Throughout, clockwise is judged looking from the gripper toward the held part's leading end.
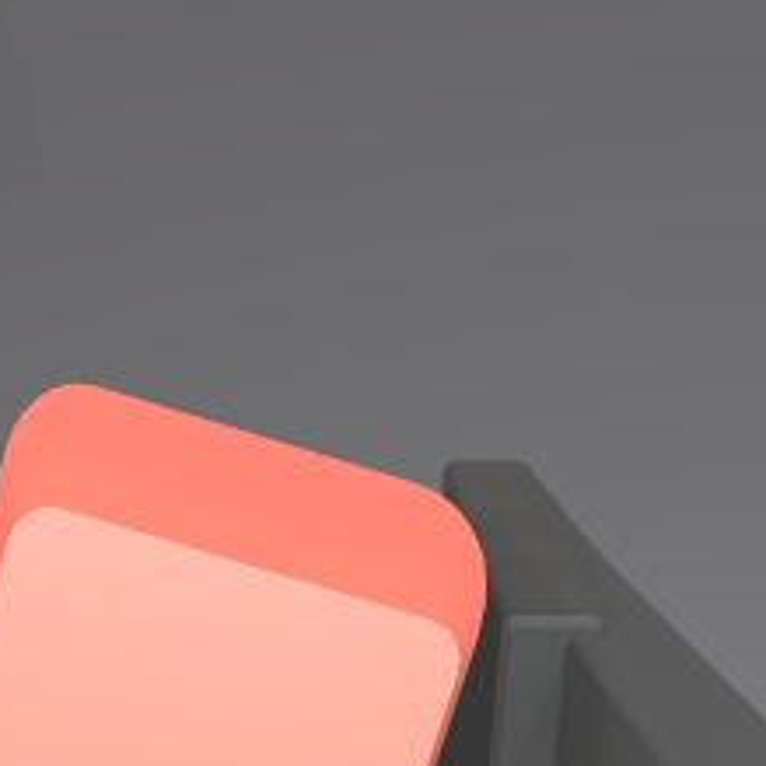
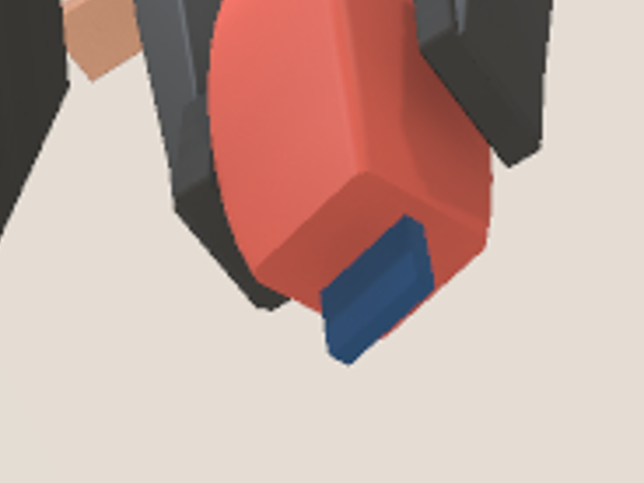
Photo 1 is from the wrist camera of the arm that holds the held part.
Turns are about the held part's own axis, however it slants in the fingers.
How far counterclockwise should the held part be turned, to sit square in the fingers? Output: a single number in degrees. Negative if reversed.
16
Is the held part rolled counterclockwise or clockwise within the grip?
clockwise
